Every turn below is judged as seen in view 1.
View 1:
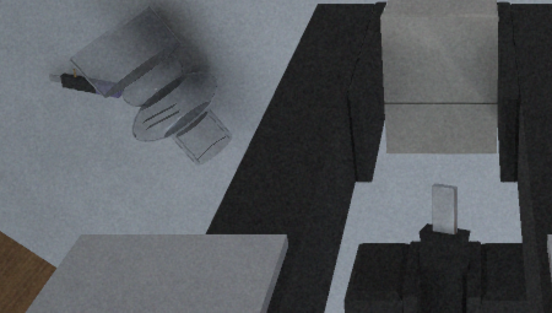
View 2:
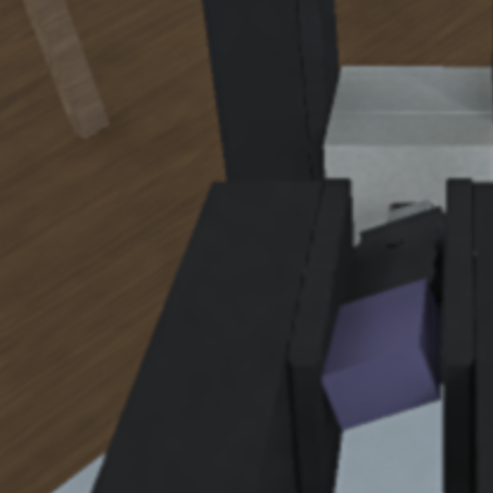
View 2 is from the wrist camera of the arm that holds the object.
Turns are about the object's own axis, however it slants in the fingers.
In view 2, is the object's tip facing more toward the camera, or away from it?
Away
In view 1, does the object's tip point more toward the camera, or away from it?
Toward
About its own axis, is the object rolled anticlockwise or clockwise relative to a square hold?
Clockwise
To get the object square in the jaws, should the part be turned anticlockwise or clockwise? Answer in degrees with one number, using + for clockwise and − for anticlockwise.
-19
